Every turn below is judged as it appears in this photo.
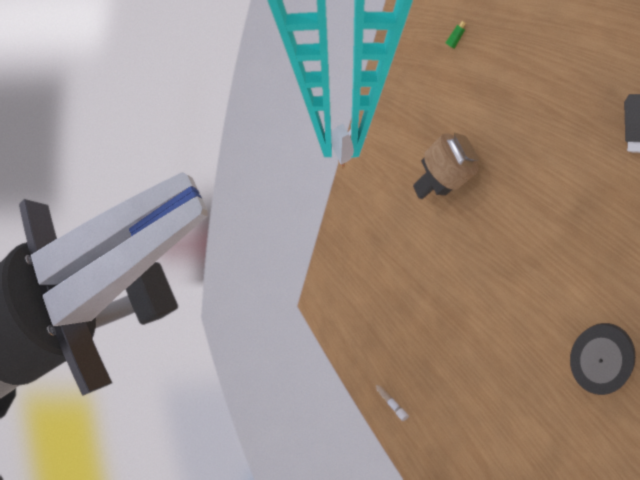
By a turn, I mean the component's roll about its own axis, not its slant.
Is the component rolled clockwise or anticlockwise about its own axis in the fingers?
Anticlockwise
